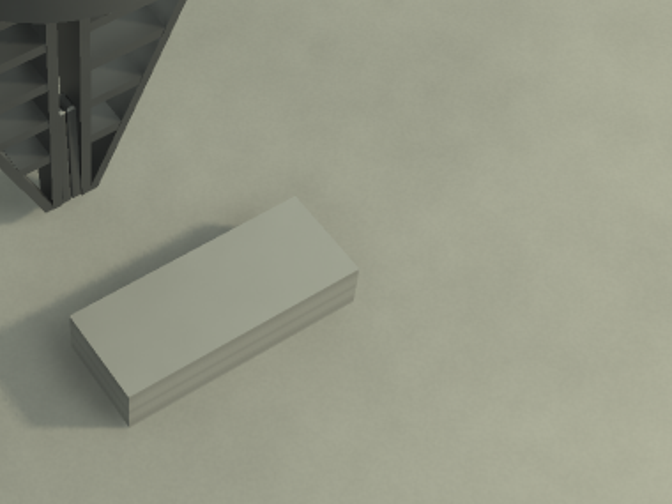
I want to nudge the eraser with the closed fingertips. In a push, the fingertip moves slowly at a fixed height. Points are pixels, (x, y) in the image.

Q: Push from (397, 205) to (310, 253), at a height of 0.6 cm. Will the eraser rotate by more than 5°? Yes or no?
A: No
